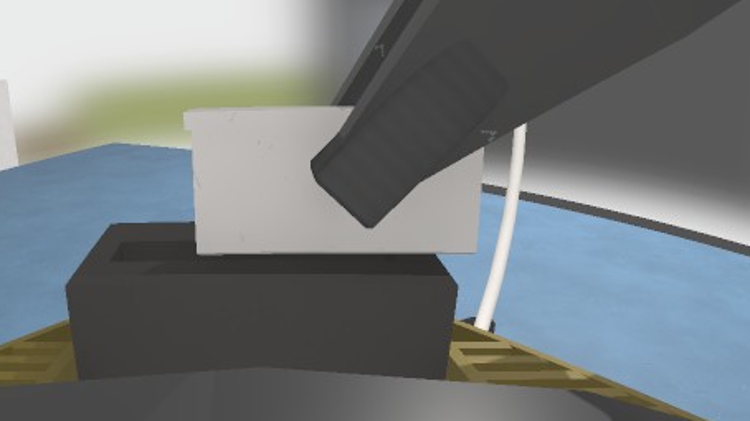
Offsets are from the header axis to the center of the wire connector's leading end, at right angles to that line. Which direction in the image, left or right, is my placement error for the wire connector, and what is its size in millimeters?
Right, 9.8 mm
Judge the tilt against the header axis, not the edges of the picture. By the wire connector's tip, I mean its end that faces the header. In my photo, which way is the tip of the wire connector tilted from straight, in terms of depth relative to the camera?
Toward the camera
